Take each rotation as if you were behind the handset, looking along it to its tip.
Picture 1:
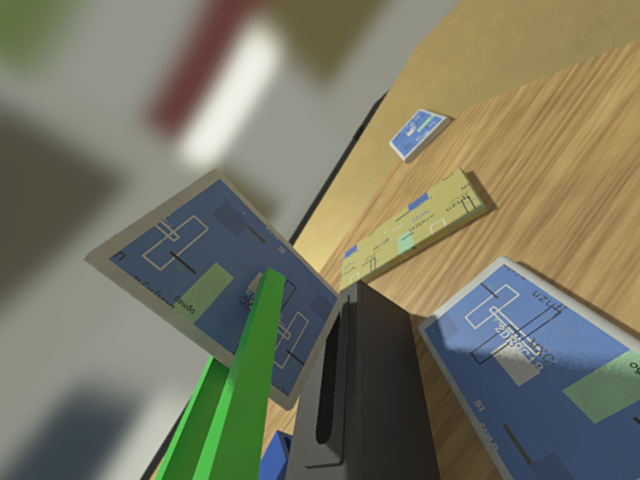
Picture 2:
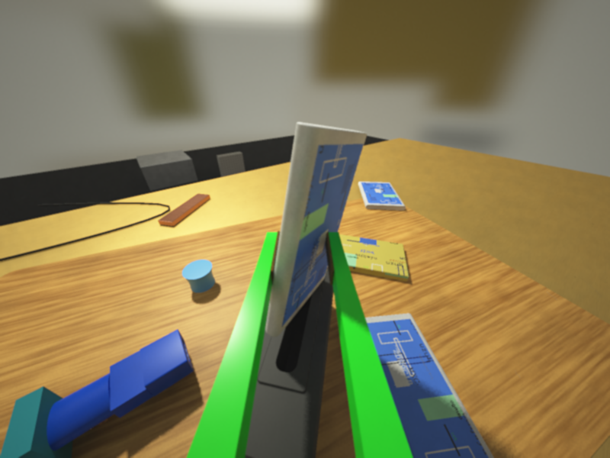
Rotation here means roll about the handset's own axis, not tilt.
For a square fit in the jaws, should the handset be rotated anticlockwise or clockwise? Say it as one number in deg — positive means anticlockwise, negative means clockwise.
29.6
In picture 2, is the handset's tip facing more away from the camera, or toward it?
away
